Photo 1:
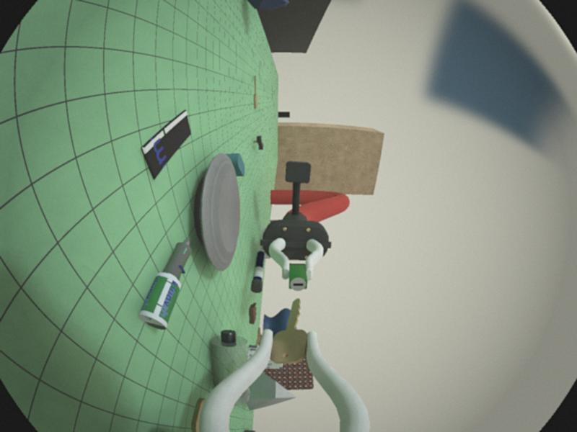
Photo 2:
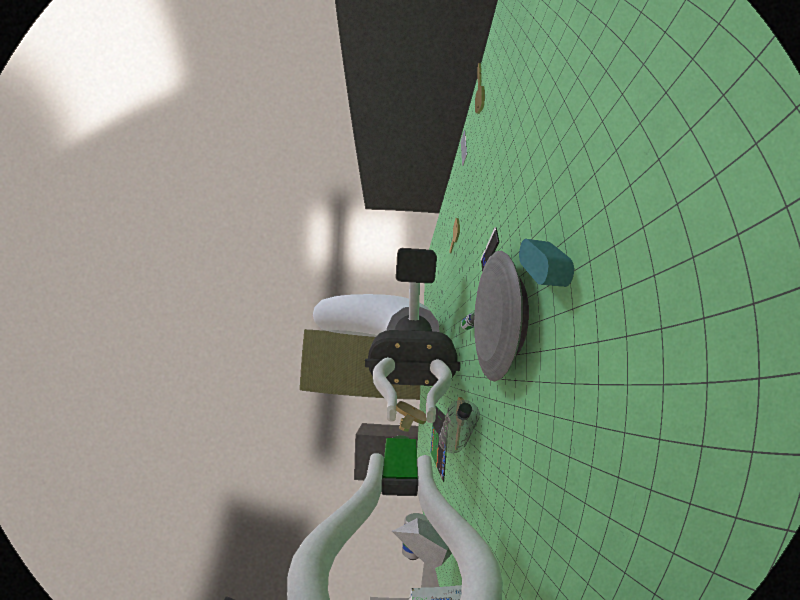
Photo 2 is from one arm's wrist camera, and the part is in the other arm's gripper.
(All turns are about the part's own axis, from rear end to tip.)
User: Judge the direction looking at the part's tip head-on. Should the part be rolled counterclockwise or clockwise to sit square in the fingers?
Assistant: Counterclockwise

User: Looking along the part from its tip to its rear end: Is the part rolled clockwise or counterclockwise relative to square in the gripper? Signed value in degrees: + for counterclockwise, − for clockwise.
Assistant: -26

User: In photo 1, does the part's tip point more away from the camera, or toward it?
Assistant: Away

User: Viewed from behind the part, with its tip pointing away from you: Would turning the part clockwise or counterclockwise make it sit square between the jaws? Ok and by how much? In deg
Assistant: Clockwise, 26°
